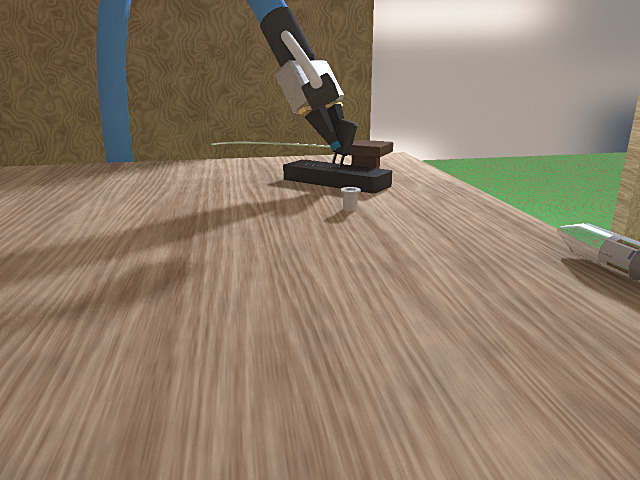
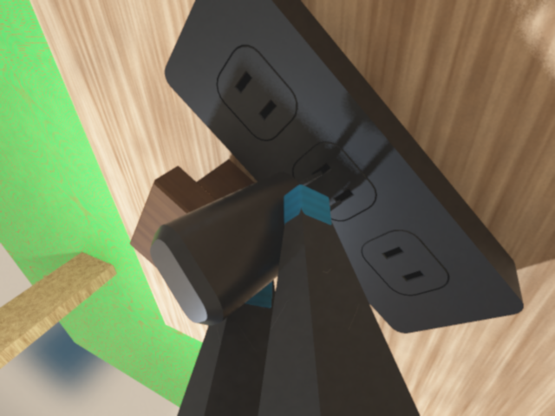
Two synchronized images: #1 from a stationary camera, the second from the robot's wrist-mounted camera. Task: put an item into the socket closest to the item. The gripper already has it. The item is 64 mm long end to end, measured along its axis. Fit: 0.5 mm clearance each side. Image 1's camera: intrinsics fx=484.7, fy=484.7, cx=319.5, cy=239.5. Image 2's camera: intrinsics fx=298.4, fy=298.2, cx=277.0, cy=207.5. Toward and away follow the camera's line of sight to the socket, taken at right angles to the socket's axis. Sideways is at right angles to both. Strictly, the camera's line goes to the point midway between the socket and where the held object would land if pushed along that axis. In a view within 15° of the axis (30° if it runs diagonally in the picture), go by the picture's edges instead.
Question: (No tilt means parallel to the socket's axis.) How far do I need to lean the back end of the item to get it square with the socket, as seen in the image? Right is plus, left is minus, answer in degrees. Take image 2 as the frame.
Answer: 15°
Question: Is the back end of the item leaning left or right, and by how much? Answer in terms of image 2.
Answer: Left, 15°
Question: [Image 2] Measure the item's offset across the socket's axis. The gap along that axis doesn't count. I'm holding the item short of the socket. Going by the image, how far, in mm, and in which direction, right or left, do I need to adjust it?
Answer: 0.7 mm, right
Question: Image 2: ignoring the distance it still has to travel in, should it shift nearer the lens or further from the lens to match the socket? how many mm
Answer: nearer the lens, 2.4 mm
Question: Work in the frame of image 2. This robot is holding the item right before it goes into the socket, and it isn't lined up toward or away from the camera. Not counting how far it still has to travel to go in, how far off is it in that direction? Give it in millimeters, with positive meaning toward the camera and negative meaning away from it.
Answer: -2.4 mm
